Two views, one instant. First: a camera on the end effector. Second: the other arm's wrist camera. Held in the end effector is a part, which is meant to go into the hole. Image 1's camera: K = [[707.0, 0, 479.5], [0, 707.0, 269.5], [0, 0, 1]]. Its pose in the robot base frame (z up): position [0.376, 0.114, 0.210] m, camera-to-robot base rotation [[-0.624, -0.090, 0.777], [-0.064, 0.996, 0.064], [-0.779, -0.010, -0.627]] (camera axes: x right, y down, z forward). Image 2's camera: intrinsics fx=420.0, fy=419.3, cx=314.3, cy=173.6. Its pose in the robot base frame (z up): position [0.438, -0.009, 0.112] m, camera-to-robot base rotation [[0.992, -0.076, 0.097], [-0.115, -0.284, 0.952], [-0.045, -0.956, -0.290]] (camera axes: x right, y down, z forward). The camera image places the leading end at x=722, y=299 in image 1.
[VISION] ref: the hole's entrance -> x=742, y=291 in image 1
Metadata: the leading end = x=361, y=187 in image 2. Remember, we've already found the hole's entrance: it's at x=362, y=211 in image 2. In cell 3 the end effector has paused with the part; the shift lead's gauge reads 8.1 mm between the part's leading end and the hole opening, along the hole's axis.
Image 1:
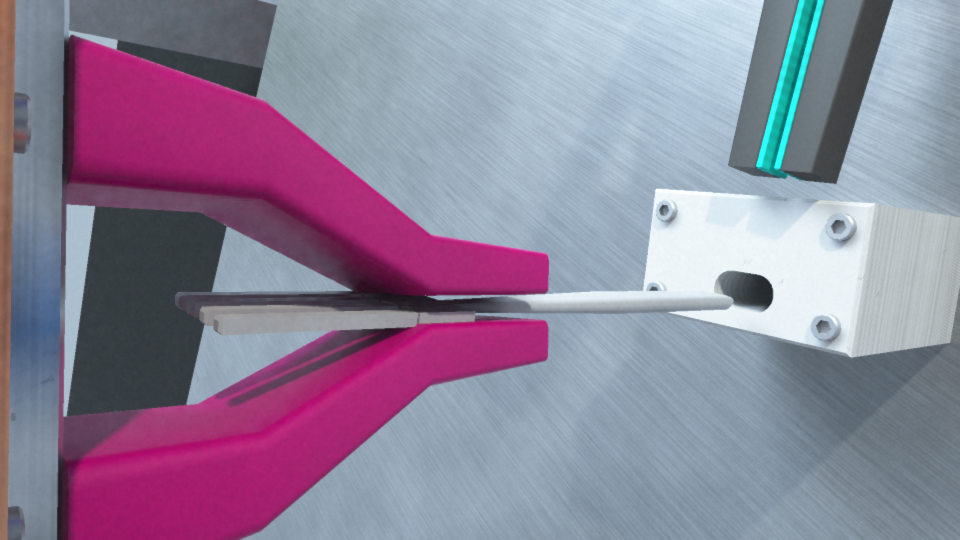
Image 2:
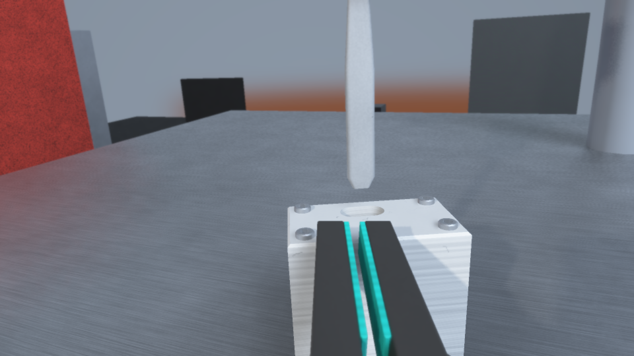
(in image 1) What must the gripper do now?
It's lined up and straight, so slide it straight in.
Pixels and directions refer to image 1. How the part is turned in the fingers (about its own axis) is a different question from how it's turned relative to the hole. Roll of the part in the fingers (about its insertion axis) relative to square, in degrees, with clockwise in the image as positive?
8°
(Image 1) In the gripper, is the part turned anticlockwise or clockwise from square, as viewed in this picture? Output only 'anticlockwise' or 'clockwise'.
clockwise
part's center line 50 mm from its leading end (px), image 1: x=571, y=303
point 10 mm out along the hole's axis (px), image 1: x=719, y=291
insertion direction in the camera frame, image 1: [0.78, 0.01, 0.63]
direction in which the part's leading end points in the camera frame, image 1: [0.78, 0.01, 0.63]
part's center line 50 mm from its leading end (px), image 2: x=359, y=38
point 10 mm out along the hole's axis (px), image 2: x=361, y=184
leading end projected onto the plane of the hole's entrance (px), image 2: x=361, y=209
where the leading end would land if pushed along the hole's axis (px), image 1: x=741, y=299
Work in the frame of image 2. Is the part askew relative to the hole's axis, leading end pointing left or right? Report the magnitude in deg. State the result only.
0 degrees
